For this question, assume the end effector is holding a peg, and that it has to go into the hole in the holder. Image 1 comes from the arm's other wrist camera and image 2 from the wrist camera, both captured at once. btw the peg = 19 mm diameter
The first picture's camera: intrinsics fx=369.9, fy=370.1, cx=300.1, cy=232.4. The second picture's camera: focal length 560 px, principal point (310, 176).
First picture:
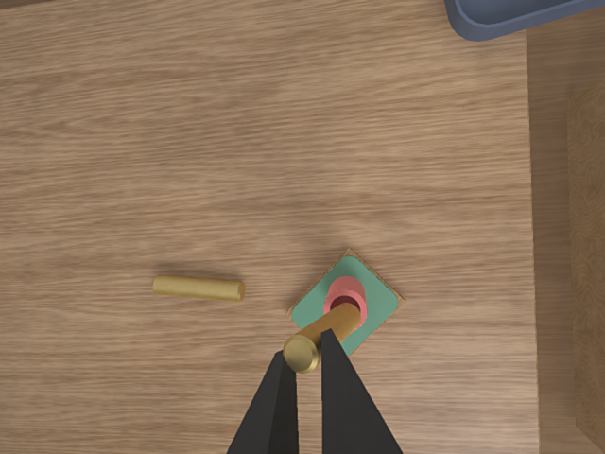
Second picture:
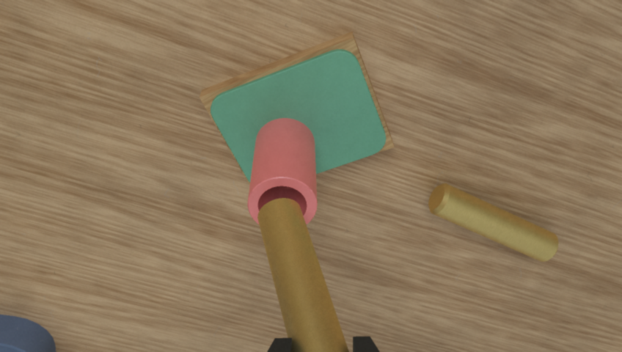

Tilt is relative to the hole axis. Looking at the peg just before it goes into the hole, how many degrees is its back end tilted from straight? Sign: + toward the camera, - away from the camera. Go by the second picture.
-7°

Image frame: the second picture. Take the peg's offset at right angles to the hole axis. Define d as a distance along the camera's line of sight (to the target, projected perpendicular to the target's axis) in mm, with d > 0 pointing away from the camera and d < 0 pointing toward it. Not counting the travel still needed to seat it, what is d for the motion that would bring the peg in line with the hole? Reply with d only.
2.4

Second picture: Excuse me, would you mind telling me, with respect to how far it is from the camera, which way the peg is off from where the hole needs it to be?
Too near the camera

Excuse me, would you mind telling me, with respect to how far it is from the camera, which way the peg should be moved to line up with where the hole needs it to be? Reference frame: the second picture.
Farther from the camera

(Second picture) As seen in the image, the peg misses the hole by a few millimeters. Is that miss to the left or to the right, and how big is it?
To the left, 1.6 mm

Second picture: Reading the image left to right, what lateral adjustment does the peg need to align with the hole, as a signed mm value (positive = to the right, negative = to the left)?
+1.6 mm

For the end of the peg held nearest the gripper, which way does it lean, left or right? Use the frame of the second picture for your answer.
right
